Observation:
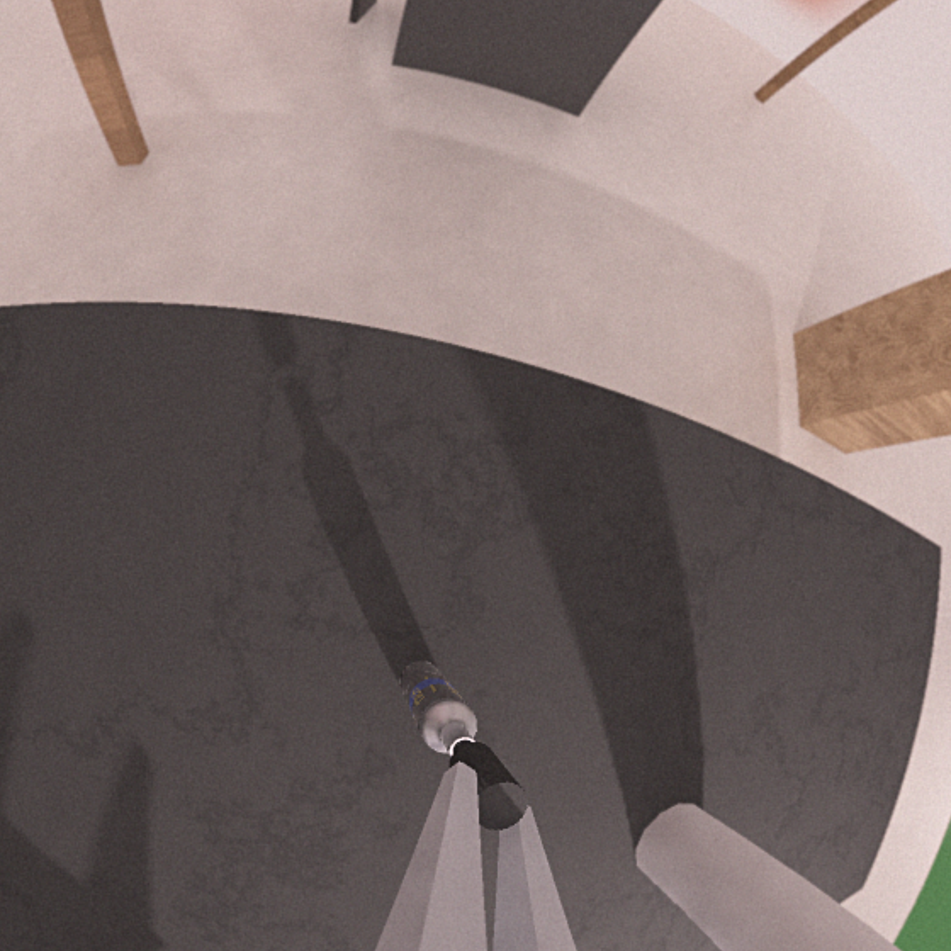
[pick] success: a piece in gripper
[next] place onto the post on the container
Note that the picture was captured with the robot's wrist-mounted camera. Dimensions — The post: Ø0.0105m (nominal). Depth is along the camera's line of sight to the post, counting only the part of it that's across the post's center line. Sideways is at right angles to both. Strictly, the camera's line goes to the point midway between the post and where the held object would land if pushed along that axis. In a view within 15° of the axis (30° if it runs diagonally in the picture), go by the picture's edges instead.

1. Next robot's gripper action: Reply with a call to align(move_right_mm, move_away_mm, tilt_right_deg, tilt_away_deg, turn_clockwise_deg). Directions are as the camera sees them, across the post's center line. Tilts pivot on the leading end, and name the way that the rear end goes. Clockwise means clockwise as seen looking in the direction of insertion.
align(0.0, 0.0, 0, 0, 0)
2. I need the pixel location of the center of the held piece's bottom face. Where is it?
(471, 762)
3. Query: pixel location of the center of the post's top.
(464, 750)
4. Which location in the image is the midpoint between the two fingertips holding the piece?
(489, 787)
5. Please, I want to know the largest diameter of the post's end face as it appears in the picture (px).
30
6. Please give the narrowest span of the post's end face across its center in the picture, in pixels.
26
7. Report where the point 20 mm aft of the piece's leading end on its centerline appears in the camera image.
(489, 788)
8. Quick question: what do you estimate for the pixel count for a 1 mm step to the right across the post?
2.8
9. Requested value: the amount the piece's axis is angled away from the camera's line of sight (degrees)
28.3
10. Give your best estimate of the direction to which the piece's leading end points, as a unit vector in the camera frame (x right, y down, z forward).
[-0.29, -0.01, 0.96]
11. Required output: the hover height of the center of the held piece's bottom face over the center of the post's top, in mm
10.7
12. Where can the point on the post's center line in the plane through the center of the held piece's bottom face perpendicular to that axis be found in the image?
(471, 762)
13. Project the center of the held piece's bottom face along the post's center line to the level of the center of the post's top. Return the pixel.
(464, 750)
